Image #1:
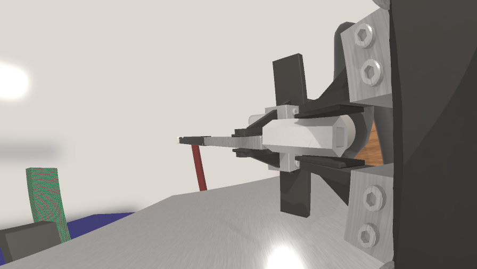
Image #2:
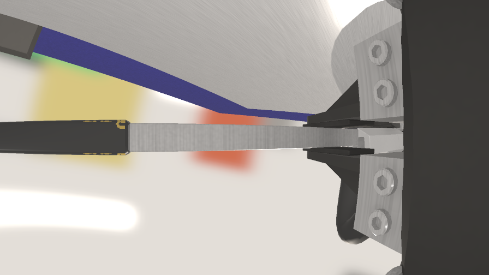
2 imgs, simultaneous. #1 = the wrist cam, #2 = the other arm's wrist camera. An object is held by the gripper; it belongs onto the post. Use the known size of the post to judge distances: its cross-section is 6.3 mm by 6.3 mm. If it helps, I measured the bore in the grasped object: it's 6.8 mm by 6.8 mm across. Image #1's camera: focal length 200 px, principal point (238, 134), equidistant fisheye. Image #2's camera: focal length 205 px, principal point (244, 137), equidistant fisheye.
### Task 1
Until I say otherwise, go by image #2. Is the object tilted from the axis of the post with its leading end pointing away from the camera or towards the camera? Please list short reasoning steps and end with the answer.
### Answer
Leading end at (358, 145)
30 mm back along its center line: (393, 141)
If it were straight, that would be at (389, 143)
The difference has a component of 4.1 px towards the camera
At about 1.62 px/mm, that's 4.1 / 1.62 = 2.5 mm
Its rear end leans asin(2.5 / 30) = 5° that way, so its leading end points away from the camera
Final answer: Away

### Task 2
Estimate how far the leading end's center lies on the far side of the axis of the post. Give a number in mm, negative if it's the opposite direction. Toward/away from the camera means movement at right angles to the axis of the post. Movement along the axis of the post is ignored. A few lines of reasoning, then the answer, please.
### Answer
Leading end at (358, 145), post at (352, 137)
Gap along the axis ≈ 5.7 mm
Pushed straight on, it lands at (350, 145)
Its miss has a component of 2.2 px away from the camera
Scale that way ≈ 1.96 px/mm
Offset = 2.2 / 1.96 = 1.1 mm
Final answer: +1.1

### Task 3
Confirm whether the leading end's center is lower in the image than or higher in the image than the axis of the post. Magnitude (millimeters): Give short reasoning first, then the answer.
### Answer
Leading end at (358, 145), post at (352, 137)
Gap along the axis ≈ 5.7 mm
Pushed straight on, it lands at (350, 145)
Its miss has a component of 8.2 px down in the image
Scale that way ≈ 2.56 px/mm
Offset = 8.2 / 2.56 = 3.2 mm
Final answer: 3.2 mm lower
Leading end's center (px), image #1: (272, 135)
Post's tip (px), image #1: (266, 142)
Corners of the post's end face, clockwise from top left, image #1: (261, 137), (270, 136), (270, 147), (262, 148)
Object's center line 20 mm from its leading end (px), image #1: (308, 136)
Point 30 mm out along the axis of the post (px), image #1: (316, 143)
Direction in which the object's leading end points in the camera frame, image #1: [-0.58, -0.01, 0.81]
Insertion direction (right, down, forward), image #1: [-0.51, 0.02, 0.86]
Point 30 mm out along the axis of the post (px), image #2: (386, 137)
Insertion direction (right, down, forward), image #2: [-0.92, 0.00, -0.40]
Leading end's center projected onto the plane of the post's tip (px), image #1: (264, 135)
